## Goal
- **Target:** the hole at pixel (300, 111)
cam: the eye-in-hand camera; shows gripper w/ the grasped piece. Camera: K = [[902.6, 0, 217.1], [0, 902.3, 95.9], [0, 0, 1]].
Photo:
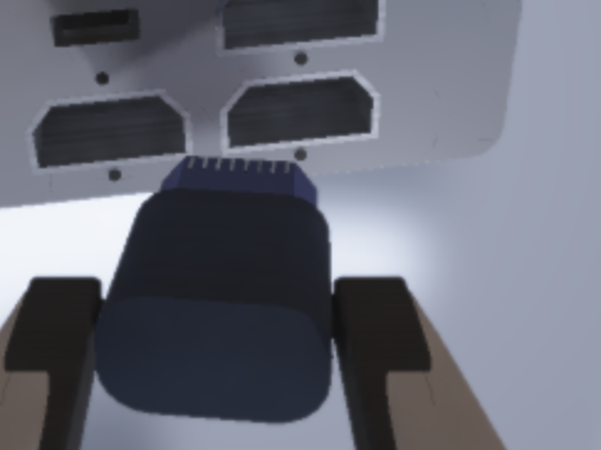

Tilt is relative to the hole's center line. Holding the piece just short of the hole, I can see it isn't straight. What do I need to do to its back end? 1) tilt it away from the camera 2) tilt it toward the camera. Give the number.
1
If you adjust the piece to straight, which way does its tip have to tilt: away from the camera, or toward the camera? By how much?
Toward the camera, 12 degrees
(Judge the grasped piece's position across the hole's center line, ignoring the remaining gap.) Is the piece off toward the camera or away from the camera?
away from the camera
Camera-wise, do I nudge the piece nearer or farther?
nearer
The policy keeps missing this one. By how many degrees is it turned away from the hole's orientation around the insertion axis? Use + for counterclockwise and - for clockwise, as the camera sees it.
-3°
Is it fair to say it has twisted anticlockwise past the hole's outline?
No
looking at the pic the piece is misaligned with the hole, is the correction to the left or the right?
to the right
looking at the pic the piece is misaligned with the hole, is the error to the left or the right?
to the left
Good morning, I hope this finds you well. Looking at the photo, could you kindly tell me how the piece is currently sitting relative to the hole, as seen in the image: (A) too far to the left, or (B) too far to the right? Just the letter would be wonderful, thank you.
A
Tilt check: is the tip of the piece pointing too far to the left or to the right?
right
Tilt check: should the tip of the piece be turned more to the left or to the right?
left
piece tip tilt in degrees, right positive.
10
